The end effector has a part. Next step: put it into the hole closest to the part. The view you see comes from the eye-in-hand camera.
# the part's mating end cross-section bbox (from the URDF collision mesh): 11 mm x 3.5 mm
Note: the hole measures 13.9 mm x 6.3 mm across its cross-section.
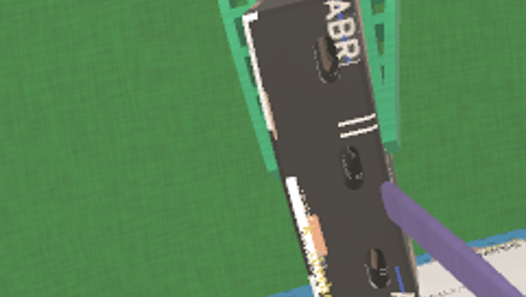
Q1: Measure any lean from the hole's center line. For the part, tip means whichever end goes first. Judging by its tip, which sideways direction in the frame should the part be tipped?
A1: Right
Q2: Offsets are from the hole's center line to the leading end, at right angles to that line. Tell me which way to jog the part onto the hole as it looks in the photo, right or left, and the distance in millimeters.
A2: Left, 10.4 millimeters
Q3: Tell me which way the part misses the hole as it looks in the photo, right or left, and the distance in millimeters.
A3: Right, 10.4 millimeters
